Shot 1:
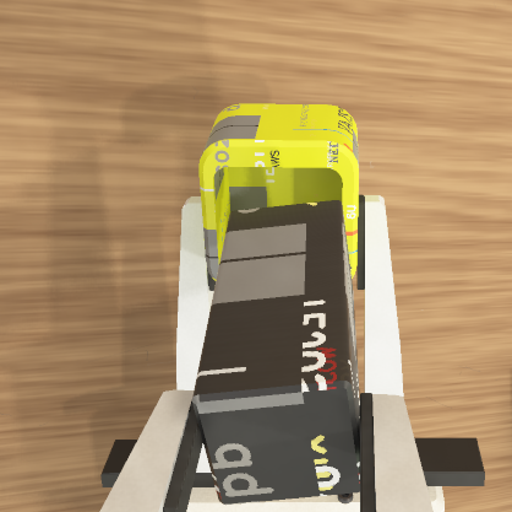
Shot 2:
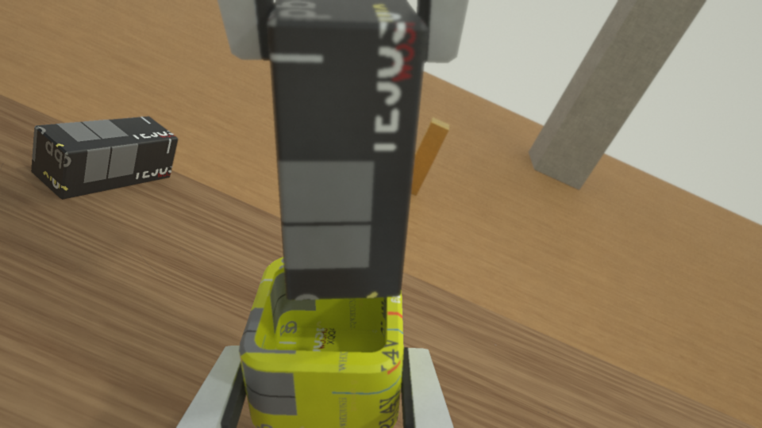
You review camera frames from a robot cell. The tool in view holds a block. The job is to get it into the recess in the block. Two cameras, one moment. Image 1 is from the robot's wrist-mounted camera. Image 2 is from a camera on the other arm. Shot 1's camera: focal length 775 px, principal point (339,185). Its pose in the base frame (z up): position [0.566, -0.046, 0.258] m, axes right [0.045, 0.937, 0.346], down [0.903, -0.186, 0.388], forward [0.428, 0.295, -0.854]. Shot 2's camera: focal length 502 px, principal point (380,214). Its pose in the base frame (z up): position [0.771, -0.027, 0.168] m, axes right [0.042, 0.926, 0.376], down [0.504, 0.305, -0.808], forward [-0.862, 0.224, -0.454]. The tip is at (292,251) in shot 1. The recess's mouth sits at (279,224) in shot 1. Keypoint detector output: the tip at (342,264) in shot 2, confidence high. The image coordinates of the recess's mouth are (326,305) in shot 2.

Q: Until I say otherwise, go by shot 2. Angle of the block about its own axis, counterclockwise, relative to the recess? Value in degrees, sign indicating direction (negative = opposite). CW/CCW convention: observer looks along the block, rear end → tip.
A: 7
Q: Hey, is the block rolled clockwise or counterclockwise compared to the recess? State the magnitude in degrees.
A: Counterclockwise, 7°
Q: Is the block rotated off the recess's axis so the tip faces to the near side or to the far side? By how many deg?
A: Far side, 2°
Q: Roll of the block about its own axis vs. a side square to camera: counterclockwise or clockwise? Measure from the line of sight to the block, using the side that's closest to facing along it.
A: Counterclockwise
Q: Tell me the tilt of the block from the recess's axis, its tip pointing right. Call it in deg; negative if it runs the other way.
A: -1
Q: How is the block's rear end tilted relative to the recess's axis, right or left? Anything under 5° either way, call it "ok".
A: ok
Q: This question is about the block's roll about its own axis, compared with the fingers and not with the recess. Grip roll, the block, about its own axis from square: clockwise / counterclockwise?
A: Counterclockwise
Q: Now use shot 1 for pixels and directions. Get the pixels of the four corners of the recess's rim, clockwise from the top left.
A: (211,166), (342,167), (341,278), (219,276)
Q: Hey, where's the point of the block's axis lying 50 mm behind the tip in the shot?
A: (285,392)
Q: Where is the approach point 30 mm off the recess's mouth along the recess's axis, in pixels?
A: (269,288)
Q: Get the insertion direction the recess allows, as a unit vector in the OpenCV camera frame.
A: [0.01, -0.45, 0.89]
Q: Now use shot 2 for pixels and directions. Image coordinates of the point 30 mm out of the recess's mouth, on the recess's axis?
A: (322,213)
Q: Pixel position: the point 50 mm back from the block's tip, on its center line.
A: (344,78)
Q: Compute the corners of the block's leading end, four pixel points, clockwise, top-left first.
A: (294,236), (385,234), (397,296), (289,300)
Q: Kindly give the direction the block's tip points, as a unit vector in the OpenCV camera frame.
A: [-0.05, 0.83, 0.55]
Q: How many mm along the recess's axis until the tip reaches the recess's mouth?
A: 14 mm
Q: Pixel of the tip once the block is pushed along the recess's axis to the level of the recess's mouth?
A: (342,304)
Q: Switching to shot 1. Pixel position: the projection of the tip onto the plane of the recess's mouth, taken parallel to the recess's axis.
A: (296,223)
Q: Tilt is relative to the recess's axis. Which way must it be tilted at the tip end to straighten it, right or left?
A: right
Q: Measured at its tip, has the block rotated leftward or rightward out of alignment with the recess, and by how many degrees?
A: Leftward, 2°
